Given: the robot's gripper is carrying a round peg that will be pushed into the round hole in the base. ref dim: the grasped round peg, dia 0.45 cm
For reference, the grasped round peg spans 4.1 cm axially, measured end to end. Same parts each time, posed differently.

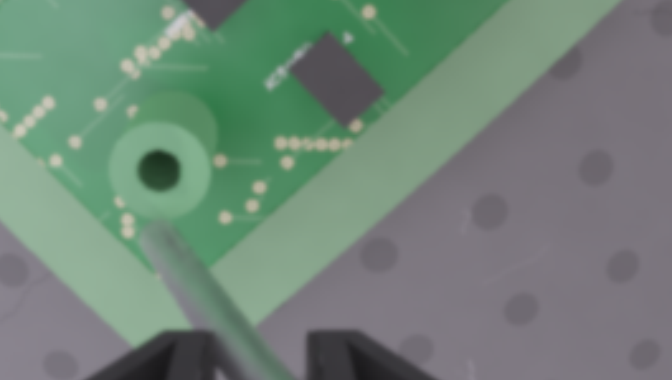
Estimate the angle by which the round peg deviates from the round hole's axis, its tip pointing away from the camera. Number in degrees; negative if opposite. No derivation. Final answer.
7
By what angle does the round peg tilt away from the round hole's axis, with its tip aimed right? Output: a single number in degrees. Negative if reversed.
-18
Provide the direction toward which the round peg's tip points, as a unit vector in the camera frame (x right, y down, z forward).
[-0.34, -0.17, 0.93]

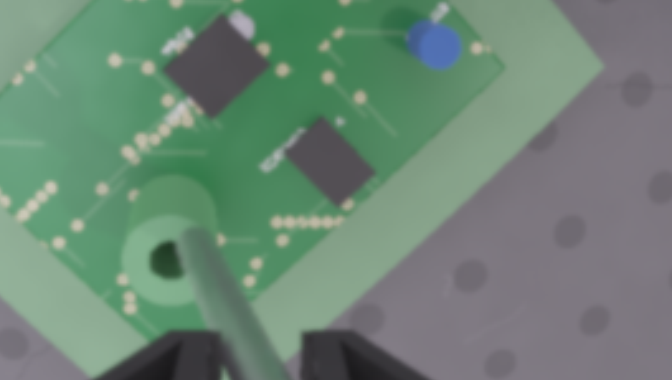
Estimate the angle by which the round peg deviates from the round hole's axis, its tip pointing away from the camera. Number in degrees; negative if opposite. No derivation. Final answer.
3
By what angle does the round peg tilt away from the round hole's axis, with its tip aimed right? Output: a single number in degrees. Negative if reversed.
-8
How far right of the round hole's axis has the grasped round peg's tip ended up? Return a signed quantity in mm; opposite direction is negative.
2.7
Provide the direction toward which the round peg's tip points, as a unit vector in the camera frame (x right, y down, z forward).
[-0.21, -0.14, 0.97]

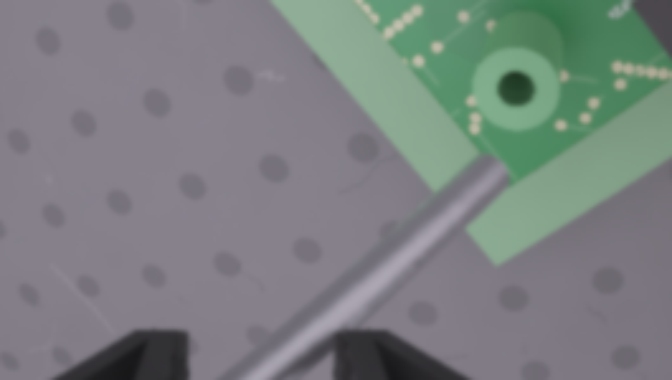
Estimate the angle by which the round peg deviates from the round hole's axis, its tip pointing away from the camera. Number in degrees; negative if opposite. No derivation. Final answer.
-19
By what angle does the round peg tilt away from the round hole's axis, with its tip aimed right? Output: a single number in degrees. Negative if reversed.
25
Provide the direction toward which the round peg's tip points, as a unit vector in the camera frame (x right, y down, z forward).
[0.71, -0.47, 0.52]

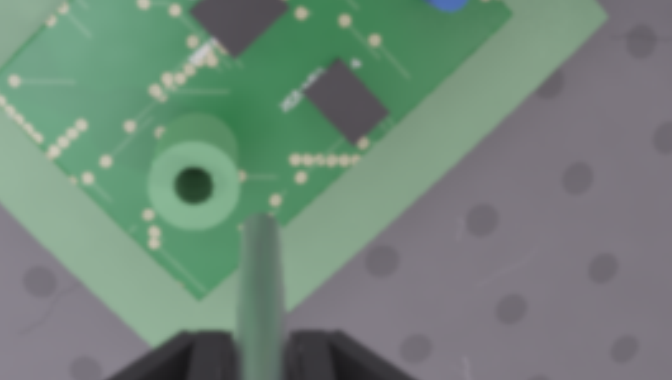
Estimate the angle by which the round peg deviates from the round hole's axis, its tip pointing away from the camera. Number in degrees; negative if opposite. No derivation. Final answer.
-1
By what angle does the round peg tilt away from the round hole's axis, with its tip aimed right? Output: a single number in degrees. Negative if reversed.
2
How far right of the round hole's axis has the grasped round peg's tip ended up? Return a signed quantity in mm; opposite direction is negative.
7.8
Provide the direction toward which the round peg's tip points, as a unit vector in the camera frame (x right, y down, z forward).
[0.00, -0.19, 0.98]

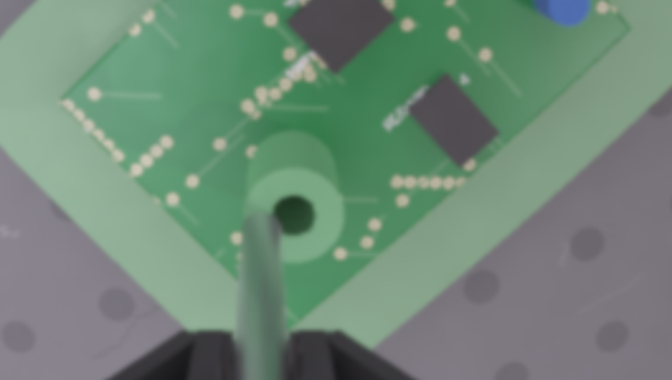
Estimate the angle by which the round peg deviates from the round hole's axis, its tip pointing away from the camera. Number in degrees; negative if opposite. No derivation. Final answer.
0
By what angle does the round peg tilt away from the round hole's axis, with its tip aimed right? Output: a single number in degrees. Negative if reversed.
-1
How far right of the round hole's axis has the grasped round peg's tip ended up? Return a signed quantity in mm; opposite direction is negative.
-3.6
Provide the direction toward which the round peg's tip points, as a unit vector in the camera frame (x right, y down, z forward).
[0.00, -0.19, 0.98]

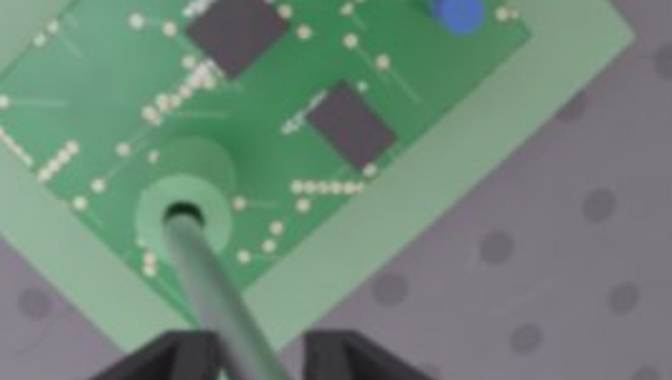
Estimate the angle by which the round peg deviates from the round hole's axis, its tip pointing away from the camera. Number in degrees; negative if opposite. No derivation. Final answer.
4
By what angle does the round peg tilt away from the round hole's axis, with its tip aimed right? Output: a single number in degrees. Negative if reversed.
-15
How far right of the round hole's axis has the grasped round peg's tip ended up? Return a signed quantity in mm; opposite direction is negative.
-0.1
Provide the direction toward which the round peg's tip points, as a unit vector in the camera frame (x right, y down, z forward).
[-0.26, -0.19, 0.95]

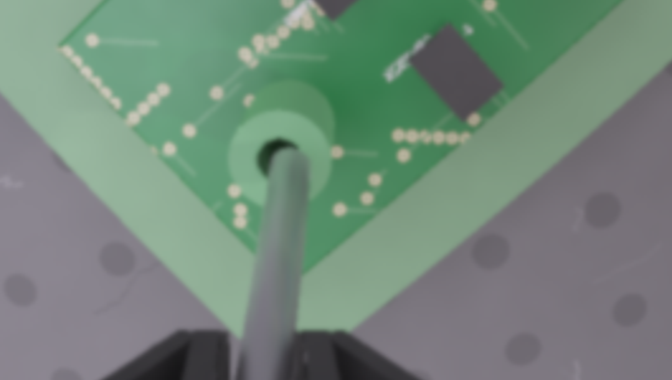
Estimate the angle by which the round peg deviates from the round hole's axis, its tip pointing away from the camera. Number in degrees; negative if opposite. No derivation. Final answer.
-16
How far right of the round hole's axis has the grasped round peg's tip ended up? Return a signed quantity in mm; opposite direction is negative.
1.3
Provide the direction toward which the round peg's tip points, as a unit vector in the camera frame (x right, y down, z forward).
[0.10, -0.47, 0.88]

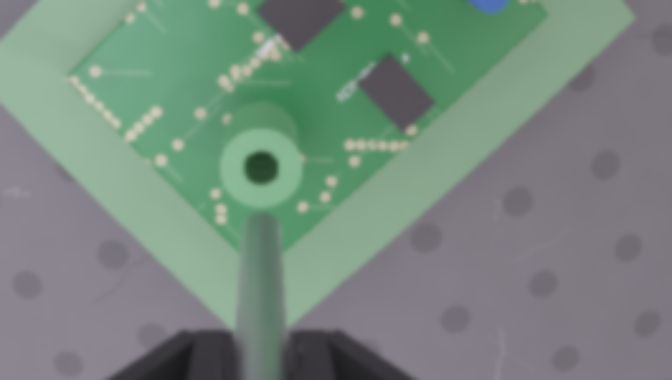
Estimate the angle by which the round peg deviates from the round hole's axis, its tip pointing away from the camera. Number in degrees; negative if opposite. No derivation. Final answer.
0
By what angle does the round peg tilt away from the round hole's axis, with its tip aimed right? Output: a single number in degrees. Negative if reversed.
0
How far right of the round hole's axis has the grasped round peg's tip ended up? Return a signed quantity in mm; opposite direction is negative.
0.0
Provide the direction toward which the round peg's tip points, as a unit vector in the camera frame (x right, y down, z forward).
[0.00, -0.19, 0.98]
